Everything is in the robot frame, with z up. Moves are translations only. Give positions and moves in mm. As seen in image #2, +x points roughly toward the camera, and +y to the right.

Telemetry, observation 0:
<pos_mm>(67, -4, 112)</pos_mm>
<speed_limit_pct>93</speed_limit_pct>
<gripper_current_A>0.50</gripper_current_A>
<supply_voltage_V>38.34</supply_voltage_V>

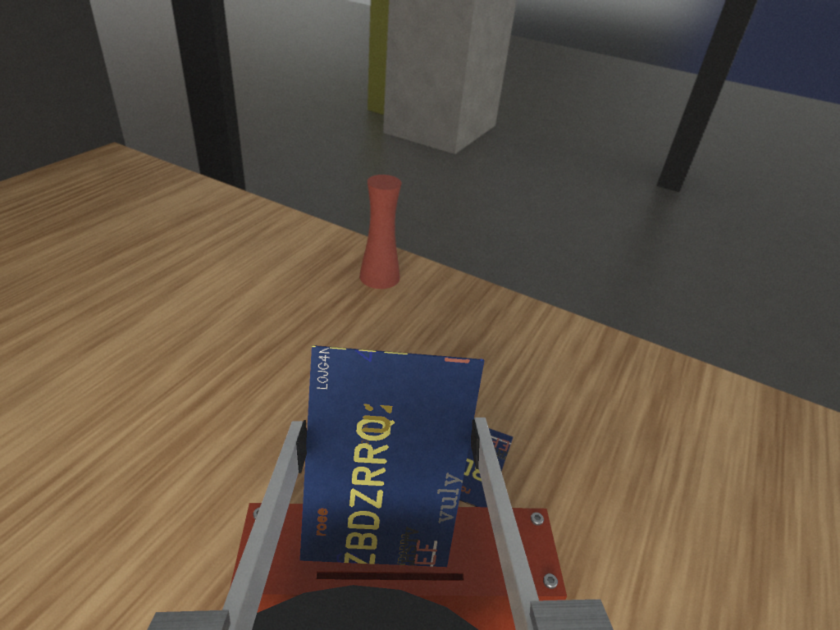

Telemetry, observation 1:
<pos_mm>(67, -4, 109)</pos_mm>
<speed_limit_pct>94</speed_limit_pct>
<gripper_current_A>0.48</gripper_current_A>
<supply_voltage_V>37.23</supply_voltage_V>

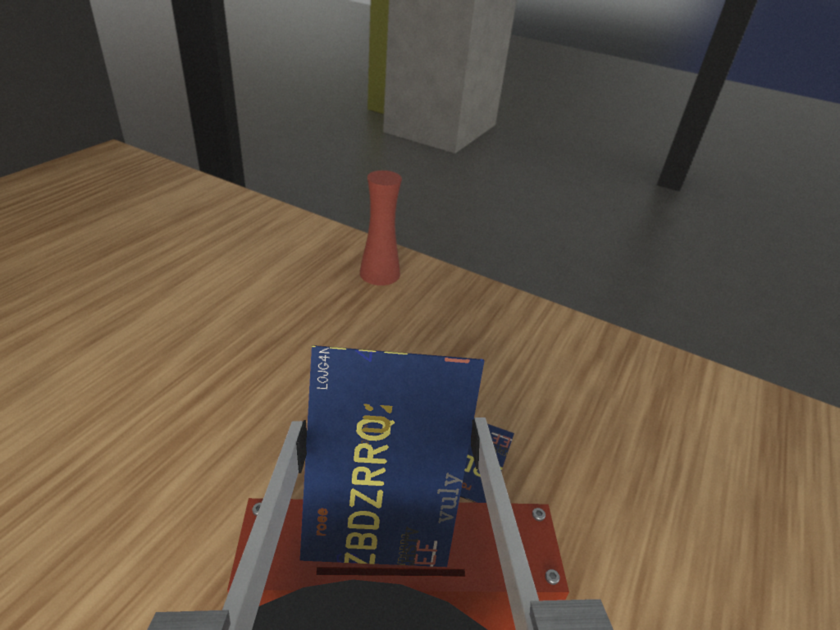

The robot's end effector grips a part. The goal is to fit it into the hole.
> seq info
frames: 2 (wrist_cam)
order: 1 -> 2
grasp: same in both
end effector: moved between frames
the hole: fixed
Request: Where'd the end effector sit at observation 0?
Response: (67, -4, 112)
